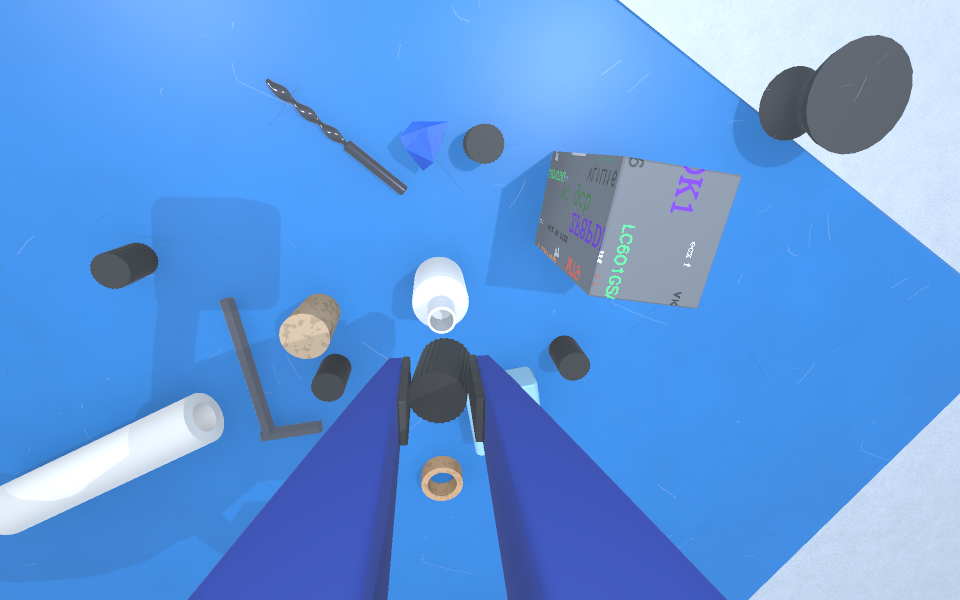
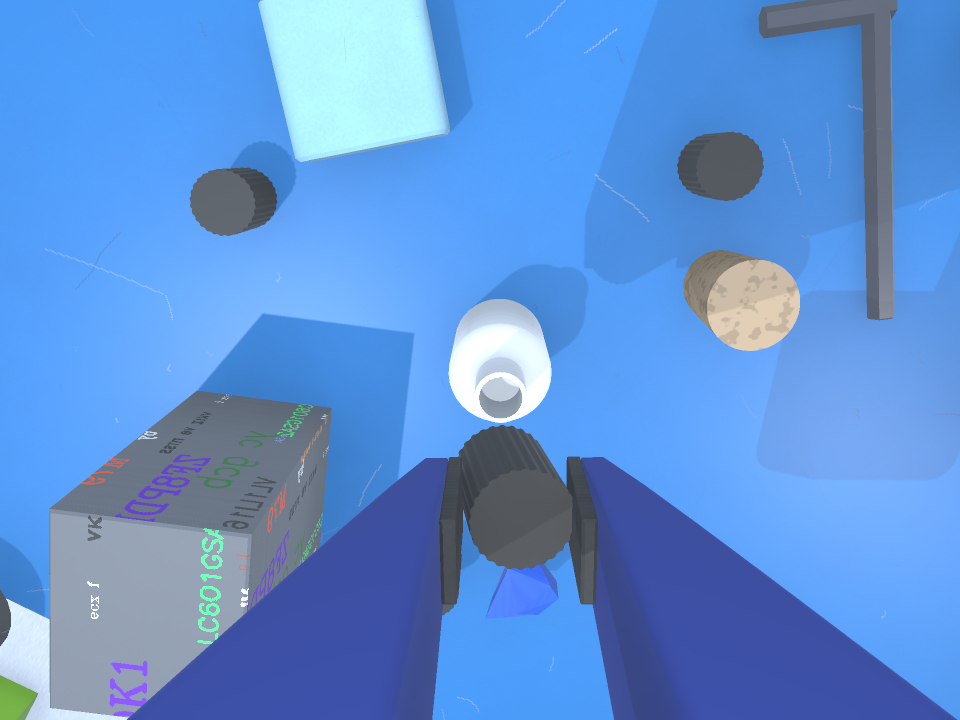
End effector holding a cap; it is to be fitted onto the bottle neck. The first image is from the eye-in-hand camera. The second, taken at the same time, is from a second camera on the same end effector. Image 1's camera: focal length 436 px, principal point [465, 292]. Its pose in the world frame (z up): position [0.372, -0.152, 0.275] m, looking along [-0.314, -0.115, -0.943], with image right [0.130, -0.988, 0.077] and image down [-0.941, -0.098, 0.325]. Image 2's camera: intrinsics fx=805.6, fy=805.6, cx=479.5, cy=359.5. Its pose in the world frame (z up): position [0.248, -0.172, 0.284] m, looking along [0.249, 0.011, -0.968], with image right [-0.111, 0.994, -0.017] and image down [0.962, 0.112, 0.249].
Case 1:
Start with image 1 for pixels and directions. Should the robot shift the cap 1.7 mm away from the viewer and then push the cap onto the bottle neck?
Not yet. Swing the cap's tail end 9° to the right, pivoting on its leading end. Then make that move, and slide it straight on.
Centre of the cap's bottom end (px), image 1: [445, 361]
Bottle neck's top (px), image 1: [441, 320]
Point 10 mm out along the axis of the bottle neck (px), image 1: [442, 330]
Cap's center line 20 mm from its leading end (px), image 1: [437, 394]
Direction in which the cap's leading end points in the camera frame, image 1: [0.08, -0.34, 0.94]
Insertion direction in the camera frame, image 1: [-0.08, -0.33, 0.94]
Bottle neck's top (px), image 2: [500, 398]
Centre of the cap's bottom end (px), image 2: [500, 469]
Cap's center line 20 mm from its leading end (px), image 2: [520, 514]
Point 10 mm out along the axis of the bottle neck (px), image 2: [501, 411]
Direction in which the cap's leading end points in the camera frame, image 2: [-0.14, -0.23, 0.96]
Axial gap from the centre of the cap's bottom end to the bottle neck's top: 39.3 mm
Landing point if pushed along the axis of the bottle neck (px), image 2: [499, 404]
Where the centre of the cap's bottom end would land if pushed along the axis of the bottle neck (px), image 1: [442, 316]
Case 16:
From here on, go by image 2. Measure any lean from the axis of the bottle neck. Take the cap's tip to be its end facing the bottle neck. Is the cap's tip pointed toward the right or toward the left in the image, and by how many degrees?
Toward the left, 9°
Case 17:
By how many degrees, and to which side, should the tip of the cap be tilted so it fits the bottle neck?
9° to the right
